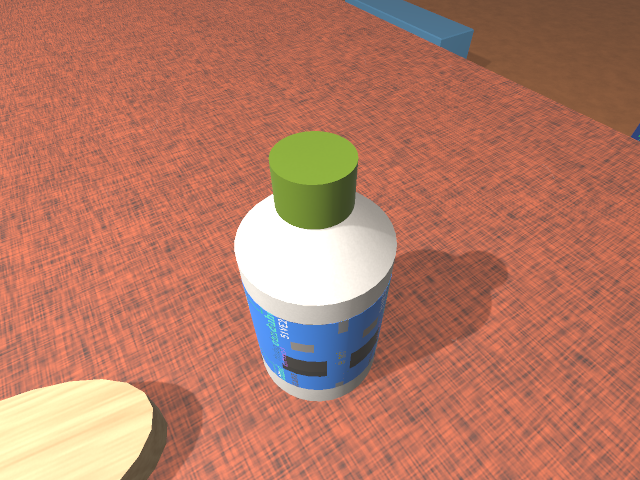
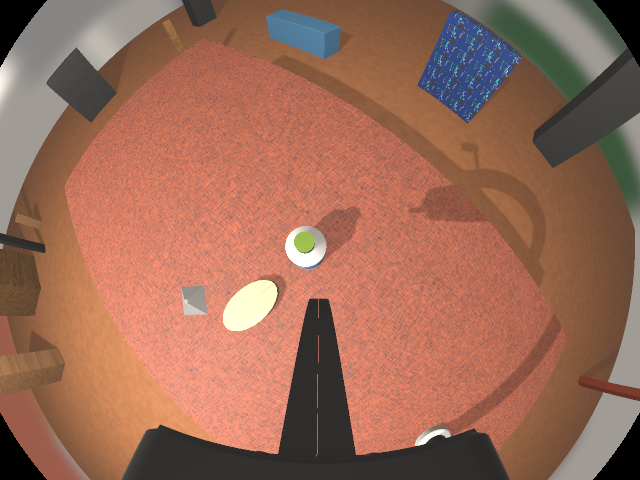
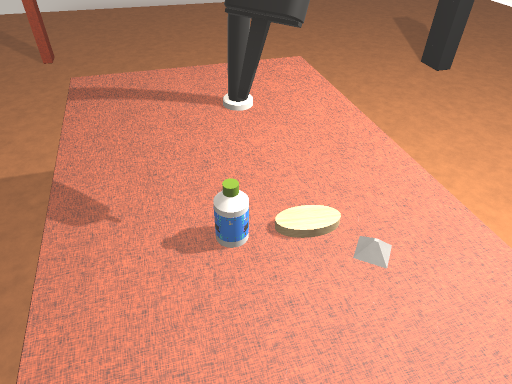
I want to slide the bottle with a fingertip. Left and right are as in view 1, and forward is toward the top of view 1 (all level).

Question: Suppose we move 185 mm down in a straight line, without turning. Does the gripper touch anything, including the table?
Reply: No.
